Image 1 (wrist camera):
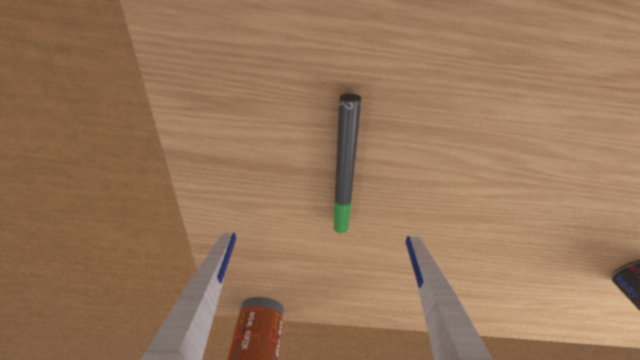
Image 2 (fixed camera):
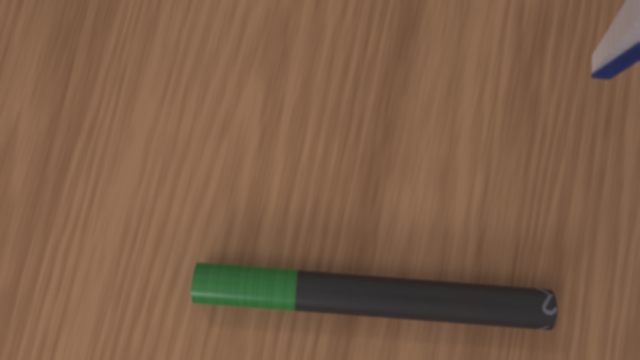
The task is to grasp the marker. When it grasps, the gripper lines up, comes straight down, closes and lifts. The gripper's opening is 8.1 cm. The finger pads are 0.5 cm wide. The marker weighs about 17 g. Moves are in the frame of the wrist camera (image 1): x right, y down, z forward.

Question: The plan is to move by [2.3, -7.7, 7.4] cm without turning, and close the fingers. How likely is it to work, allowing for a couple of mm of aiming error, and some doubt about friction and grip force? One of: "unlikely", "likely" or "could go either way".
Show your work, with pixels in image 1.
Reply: Open fingertips: [298, 114] and [404, 115]
Their height above the table: 0.4 cm
Way in: clear.
The fingers overlap it by 1.2 cm from their tips.
Width at the pads: 1.5 cm
Once gripped, the pads press on it head-on.
Weight: about 17 g
Center of mass: [344, 175], 5.5 cm horizontally from the middle of where it's gripped
The pads can hold that.
Answer: likely
